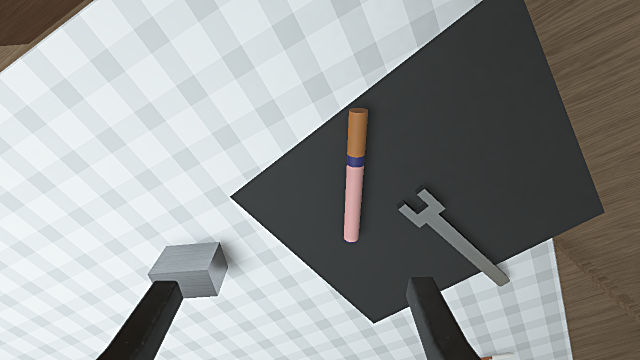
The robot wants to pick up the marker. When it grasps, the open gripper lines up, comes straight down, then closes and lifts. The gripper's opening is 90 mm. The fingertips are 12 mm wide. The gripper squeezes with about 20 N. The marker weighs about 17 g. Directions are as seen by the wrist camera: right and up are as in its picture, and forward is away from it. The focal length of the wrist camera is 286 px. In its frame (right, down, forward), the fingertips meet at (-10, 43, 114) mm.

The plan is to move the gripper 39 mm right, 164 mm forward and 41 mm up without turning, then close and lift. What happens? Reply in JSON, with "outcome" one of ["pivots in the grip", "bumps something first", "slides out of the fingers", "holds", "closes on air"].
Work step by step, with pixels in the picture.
Open fingertips: (303, 183) and (396, 182)
Their height above the table: 7 mm
Way in: clear.
The fingers overlap it by 9 mm from their tips.
Width at the pads: 15 mm
Once gripped, the pads press on it head-on.
Weight: about 17 g
Center of mass: (354, 181), 2 mm horizontally from the middle of where it's gripped
The pads can hold that.
Answer: {"outcome": "holds"}
